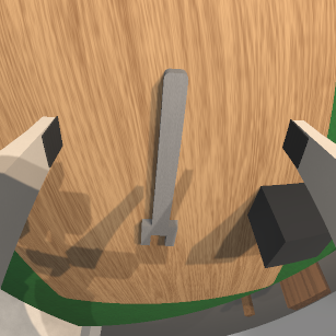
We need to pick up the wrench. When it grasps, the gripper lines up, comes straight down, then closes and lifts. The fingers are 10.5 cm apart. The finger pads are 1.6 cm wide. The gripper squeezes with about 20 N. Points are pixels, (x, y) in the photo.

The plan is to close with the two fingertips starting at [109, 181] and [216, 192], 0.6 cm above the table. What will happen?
It's held firmly, and lifts cleanly.
